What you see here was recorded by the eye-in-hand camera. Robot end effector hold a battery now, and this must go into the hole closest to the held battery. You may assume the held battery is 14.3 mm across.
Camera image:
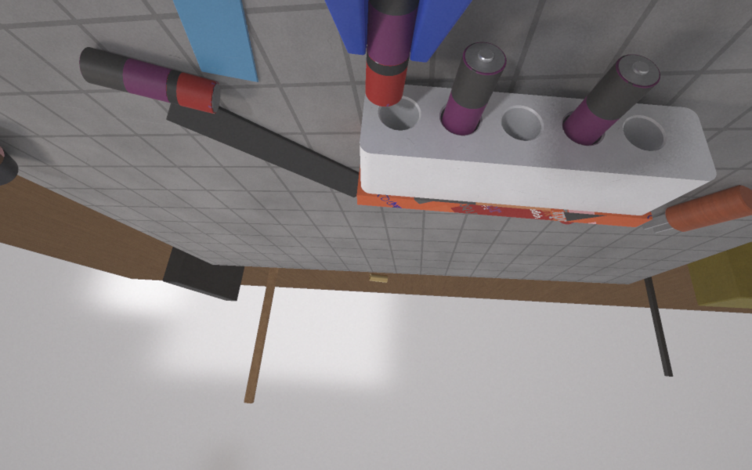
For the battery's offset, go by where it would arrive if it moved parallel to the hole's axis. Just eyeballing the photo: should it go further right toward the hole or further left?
It should go further right.
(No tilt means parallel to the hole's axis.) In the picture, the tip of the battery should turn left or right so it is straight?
right
